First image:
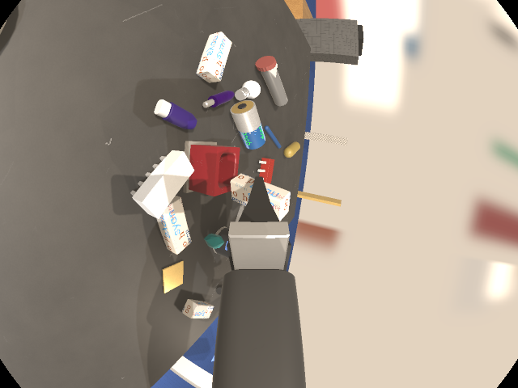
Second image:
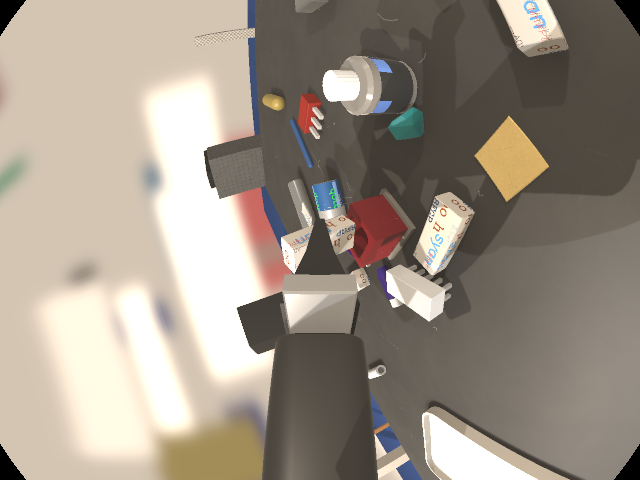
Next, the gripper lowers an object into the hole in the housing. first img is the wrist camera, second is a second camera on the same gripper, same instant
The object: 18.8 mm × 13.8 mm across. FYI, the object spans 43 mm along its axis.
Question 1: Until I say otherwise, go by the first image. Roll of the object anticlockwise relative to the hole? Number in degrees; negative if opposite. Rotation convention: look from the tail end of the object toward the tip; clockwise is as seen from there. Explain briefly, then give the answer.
Across its tip, its midline runs from (236, 176) to (237, 196)
Matched to the hole, that would run from (239, 175) to (234, 197)
So it's rolled about 22° anticlockwise
Final answer: 22
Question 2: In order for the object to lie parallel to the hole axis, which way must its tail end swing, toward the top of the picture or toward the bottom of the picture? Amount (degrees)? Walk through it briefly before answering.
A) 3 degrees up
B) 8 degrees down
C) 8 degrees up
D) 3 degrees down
Tip at (236, 186)
30 mm back along its center line: (269, 200)
If it were straight, that would be at (272, 194)
The difference has a component of 6.2 px toward the bottom of the picture
At about 1.41 px/mm, that's 6.2 / 1.41 = 4.4 mm
Its tail end leans asin(4.4 / 30) = 8° that way, so its tip points toward the top of the picture
Final answer: C
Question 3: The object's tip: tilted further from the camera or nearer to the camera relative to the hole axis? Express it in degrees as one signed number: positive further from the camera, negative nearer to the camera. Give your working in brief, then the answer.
Tip at (236, 186)
30 mm back along its center line: (269, 200)
If it were straight, that would be at (272, 194)
The difference has a component of 1.4 px nearer to the camera
At about 0.46 px/mm, that's 1.4 / 0.46 = 3.0 mm
Its tail end leans asin(3.0 / 30) = 6° that way, so its tip points further from the camera
Final answer: 6
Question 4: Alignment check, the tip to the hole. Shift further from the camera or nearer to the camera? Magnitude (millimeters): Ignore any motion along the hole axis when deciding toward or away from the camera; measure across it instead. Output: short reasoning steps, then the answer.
The first image: tip at (236, 186), hole at (227, 170)
The second image: tip at (347, 230), hole at (355, 237)
Let g be the gap along the axis, d the offset away from the first image's camera, and s the offset downward in the first image
s ≈ 11.2 mm
In the first image it looks 9.1 mm out along the axis: 0.84 g + 0.55 d - 0.02 s = 9.1
In the second image it looks -5.6 mm across the axis (down is positive): -0.98 d - 0.22 s = -5.6
Solving: g = 9.0 mm, d = 3.2 mm
Final answer: 3.2 mm nearer
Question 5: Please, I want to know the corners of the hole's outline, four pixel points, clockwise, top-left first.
(221, 153), (236, 153), (233, 184), (218, 188)
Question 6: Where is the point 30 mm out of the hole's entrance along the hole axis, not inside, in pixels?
(262, 176)
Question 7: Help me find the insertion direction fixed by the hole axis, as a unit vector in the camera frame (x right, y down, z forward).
[-0.90, -0.21, 0.38]
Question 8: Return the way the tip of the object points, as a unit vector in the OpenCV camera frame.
[-0.82, -0.34, 0.46]
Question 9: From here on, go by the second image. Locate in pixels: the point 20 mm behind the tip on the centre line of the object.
(321, 241)
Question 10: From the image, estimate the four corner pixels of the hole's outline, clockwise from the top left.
(352, 213), (369, 239), (358, 259), (344, 235)
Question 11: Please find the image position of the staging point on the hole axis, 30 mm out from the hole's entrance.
(315, 251)
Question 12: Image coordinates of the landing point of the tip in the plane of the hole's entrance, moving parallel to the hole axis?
(359, 226)
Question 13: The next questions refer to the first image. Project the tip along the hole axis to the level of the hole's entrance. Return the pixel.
(227, 184)
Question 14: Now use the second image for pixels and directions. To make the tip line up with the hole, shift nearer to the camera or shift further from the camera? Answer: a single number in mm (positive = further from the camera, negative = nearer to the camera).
10.1
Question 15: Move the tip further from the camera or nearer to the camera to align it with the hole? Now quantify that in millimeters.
10.1 mm further
